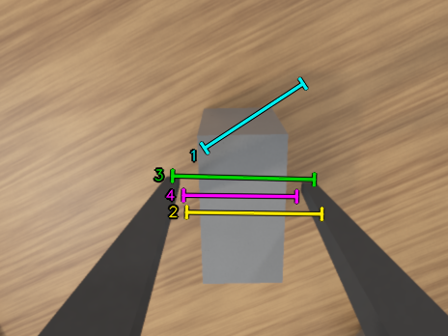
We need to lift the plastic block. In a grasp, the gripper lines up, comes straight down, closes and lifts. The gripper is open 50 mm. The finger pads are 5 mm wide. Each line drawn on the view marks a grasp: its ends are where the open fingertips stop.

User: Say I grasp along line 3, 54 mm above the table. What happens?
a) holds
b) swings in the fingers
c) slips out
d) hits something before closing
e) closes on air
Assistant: e
